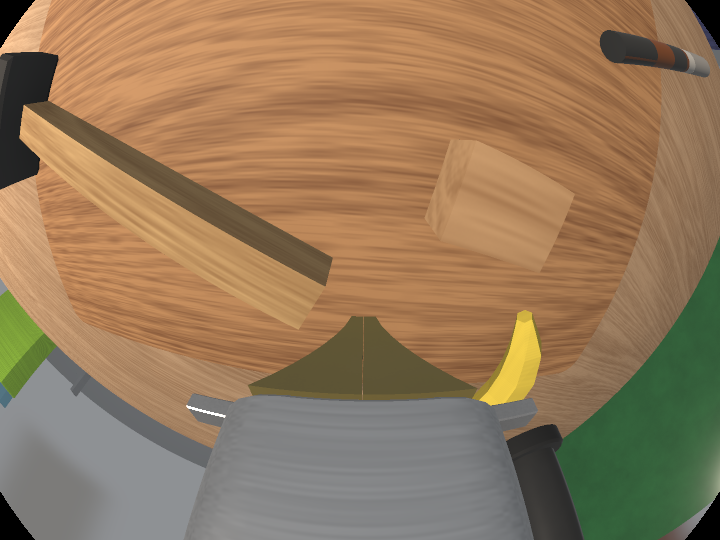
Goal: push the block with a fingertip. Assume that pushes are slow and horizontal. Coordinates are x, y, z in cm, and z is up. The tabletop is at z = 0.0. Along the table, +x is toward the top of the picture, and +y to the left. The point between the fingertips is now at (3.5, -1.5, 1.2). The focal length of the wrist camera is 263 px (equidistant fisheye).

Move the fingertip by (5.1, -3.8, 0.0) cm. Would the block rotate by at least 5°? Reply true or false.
true

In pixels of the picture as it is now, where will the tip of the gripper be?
(479, 204)
